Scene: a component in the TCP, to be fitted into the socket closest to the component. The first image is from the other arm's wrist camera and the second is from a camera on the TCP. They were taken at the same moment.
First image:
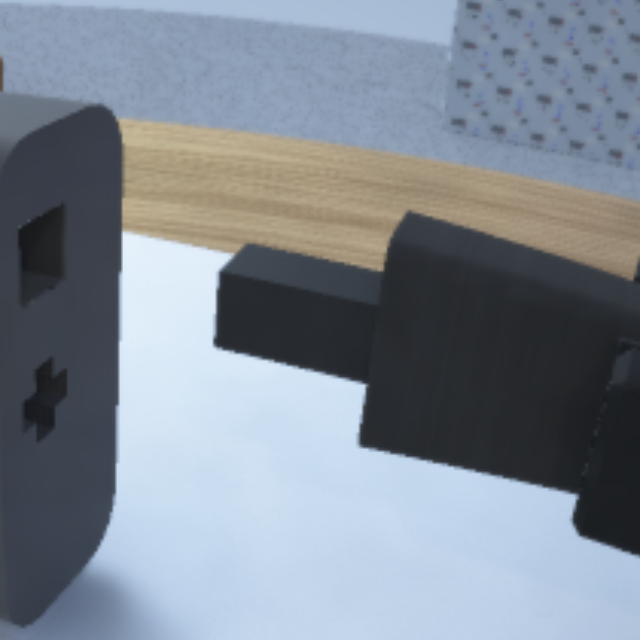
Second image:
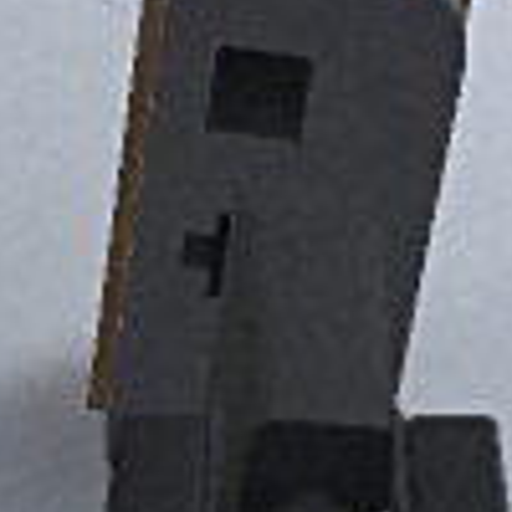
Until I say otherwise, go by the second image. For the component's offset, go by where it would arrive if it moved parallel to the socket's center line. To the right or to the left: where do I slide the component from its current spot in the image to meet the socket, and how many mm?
To the left, 2.3 mm
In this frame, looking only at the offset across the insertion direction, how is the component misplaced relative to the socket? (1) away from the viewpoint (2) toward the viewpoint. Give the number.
1
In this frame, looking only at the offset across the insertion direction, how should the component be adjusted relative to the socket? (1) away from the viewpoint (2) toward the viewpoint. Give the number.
2
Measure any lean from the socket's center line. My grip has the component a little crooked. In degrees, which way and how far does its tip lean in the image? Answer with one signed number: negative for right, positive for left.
3.1°
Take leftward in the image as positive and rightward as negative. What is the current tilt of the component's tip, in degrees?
3.1°
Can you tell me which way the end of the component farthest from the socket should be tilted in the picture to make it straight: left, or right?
Left
